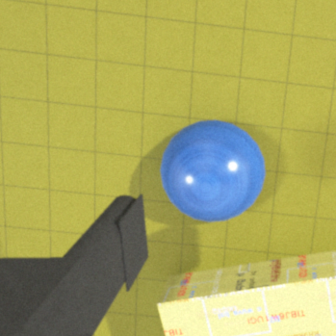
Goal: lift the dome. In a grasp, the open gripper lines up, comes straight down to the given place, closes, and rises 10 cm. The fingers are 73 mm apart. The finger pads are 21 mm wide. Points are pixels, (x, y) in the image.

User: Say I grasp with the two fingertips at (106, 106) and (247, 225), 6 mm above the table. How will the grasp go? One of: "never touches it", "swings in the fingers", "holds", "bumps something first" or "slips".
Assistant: holds
